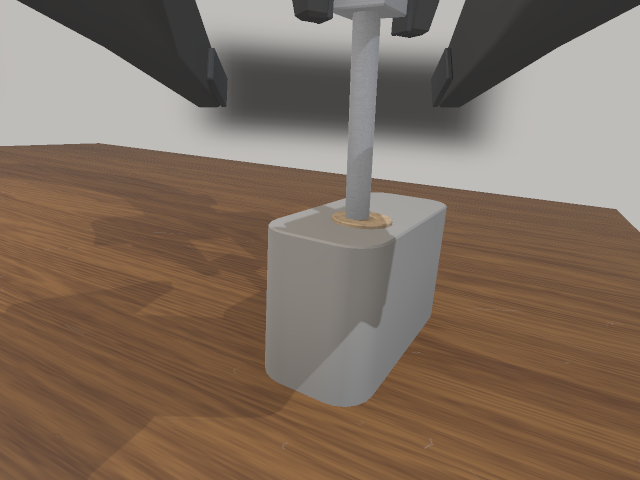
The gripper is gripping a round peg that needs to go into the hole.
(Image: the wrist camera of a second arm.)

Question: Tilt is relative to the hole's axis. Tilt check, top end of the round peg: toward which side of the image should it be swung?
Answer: Right
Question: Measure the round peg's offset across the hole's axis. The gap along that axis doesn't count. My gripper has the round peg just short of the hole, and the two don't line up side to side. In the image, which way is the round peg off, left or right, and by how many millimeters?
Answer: Left, 1.8 mm
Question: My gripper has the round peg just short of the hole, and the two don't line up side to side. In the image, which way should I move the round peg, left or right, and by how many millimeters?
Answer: Right, 1.8 mm
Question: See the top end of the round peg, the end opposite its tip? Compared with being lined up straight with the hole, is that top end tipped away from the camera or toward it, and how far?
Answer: Toward the camera, 3 degrees.
